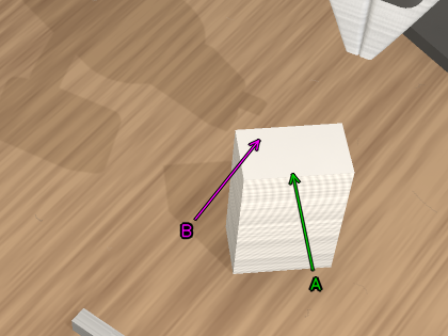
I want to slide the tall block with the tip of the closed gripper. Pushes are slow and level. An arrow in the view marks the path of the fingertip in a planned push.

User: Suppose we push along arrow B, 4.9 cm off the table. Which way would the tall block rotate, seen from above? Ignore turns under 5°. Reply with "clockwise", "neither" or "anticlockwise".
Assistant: clockwise

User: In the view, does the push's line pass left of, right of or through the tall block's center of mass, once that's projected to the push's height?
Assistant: Left of it

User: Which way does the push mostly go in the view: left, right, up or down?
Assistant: up

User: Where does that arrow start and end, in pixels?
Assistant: From [195, 219] to [258, 140]
